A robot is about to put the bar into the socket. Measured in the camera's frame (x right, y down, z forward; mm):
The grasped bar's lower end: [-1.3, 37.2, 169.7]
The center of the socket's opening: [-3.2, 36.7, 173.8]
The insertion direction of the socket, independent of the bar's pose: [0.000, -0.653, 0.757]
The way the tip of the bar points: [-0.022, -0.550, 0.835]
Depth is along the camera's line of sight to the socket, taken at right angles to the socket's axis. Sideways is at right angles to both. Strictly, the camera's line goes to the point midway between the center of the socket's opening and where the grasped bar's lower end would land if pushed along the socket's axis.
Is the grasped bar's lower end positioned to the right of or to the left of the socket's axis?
right
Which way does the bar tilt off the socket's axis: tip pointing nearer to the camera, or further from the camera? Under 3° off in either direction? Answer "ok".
further
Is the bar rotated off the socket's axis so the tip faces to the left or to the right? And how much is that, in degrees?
1° left
